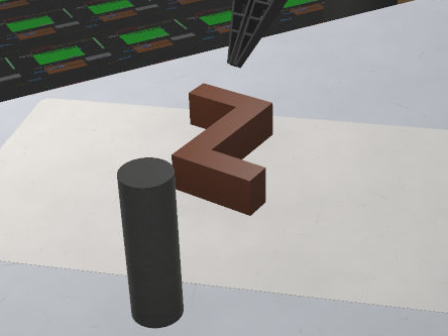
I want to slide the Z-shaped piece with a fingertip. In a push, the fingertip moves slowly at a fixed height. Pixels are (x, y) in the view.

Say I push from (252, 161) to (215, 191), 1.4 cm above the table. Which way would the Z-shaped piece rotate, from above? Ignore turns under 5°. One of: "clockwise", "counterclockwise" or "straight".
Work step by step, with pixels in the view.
In the view, it goes mostly left.
The center of mass is at (224, 144).
The push's line passes below the center of mass.
Pushing left, below the center of mass, turns it clockwise.
Answer: clockwise
